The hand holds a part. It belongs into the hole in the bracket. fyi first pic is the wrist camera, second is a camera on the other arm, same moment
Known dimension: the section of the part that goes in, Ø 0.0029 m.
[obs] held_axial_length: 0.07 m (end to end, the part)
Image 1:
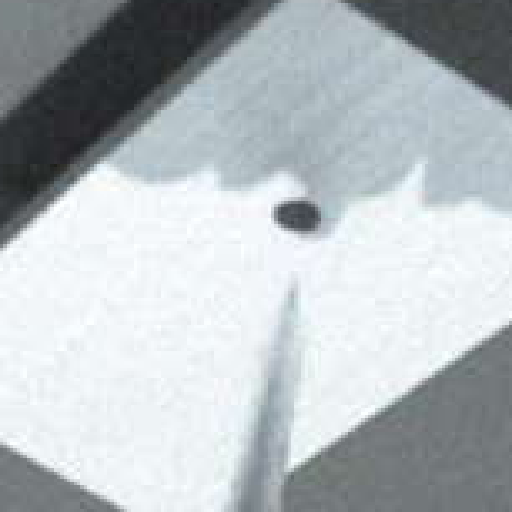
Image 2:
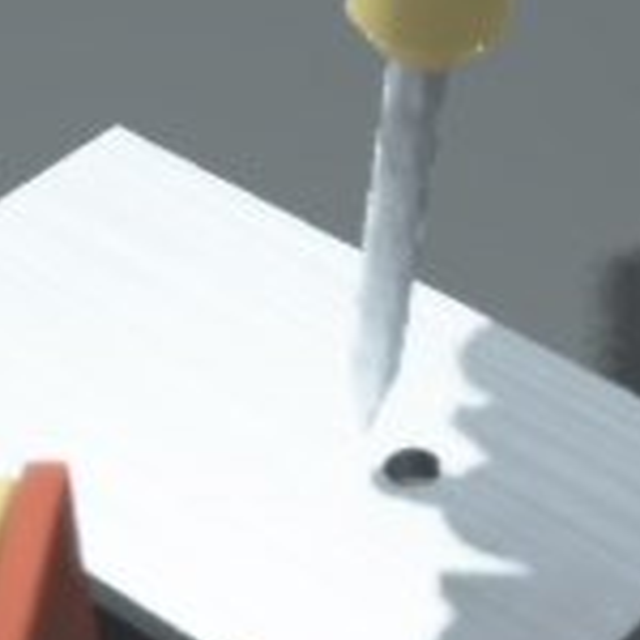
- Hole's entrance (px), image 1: [297, 216]
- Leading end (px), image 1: [295, 274]
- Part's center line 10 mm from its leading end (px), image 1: [271, 406]
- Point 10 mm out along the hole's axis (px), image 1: [292, 361]
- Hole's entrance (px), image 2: [412, 466]
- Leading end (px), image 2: [363, 433]
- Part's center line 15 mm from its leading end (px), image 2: [400, 187]
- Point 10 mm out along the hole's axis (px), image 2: [407, 321]
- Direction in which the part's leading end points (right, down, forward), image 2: [-0.15, 0.77, 0.62]
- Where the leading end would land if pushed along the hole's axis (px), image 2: [365, 466]
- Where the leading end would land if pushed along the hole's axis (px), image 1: [296, 242]
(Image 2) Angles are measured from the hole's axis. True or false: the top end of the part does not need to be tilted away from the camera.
True
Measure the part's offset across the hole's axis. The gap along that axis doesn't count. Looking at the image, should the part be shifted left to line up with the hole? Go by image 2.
No
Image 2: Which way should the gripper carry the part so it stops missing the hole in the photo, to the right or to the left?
It should carry it to the right.
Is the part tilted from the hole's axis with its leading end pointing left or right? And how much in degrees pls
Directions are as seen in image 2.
9° left
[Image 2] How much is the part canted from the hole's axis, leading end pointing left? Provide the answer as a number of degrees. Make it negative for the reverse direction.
9
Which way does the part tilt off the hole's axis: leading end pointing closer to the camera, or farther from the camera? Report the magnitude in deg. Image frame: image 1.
9° farther
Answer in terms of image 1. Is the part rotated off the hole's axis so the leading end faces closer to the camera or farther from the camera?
Farther
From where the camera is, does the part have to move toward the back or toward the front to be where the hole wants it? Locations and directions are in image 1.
front
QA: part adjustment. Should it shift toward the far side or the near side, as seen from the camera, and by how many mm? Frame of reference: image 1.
Near side, 2.5 mm
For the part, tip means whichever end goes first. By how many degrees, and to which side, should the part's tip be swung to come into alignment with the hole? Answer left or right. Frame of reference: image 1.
7 degrees, left
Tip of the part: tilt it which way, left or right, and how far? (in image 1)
7° to the left
